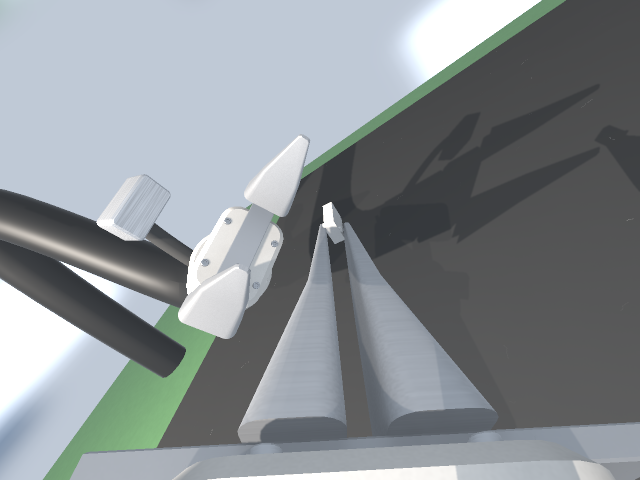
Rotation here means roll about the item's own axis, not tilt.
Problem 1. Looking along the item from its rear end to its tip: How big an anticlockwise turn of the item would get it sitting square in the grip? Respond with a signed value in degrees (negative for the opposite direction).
-28
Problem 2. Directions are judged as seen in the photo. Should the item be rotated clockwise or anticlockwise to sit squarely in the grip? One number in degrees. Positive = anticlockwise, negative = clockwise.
-28
